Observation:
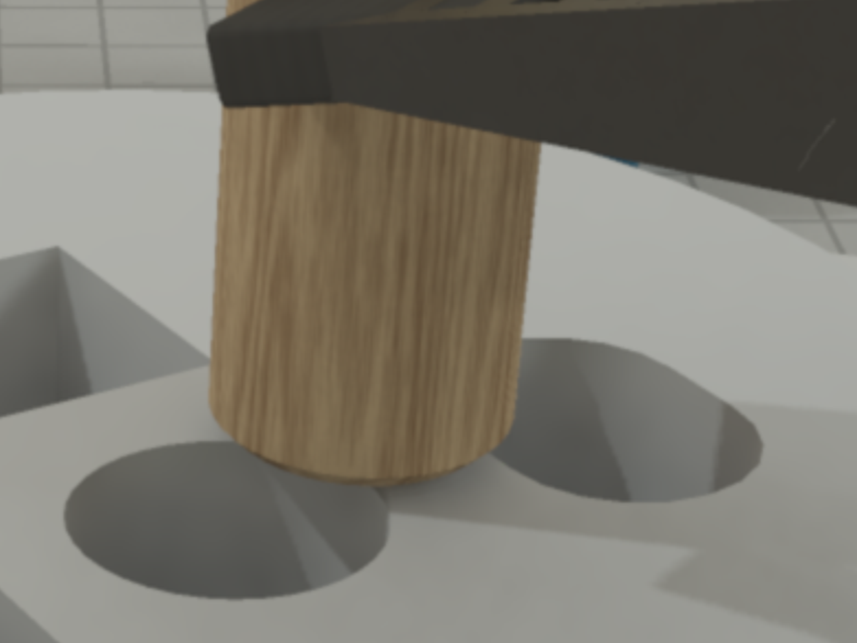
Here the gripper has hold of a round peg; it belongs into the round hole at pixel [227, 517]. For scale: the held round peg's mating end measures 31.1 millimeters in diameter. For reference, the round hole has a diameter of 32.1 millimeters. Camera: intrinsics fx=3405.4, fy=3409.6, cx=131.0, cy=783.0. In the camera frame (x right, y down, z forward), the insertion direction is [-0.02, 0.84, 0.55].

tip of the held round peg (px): [359, 421]
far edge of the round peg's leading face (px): [360, 361]
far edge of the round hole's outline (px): [233, 441]
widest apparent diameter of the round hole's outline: 327 px
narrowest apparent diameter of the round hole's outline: 157 px
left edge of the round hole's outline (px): [64, 509]
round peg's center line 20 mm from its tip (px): [372, 241]
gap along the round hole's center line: 1.6 mm
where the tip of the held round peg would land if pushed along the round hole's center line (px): [358, 435]
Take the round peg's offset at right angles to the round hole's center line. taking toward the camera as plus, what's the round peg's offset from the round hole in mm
-18.6 mm
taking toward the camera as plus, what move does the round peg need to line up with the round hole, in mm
+18.6 mm
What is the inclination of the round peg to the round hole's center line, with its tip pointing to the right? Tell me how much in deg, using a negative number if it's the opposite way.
-1
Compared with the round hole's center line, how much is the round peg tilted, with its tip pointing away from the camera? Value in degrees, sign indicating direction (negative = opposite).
1
